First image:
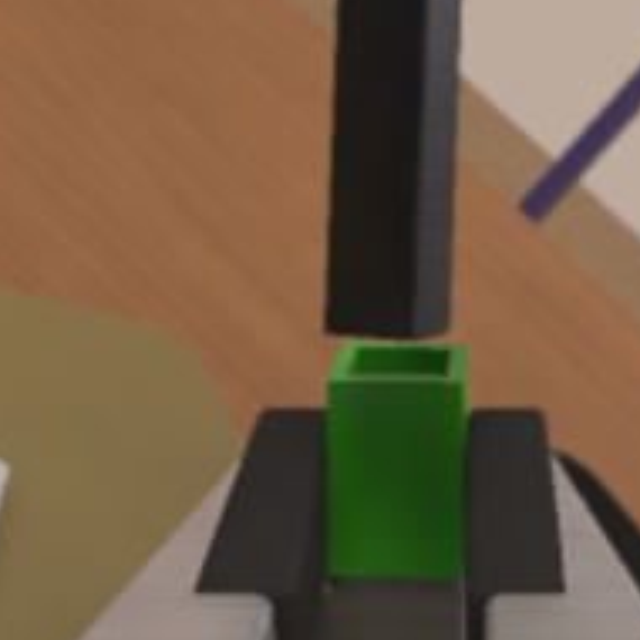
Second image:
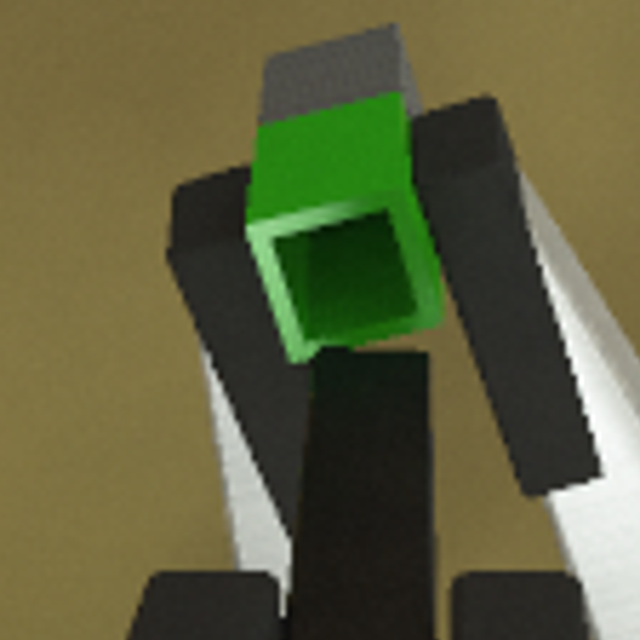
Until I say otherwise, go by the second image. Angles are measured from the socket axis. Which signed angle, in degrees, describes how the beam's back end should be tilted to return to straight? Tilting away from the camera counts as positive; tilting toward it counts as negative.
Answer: +9°
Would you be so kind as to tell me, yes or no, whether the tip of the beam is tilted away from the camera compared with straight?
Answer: Yes
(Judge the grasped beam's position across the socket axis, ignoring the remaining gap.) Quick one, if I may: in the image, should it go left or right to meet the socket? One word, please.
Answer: left
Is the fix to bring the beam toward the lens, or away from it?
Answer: Toward the lens, 9 mm.
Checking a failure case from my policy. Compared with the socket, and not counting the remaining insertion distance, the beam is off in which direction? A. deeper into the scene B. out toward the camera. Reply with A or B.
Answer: A
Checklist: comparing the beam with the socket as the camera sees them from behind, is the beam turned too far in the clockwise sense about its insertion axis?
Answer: Yes
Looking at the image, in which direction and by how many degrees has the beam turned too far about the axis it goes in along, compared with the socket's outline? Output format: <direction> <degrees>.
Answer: clockwise 18
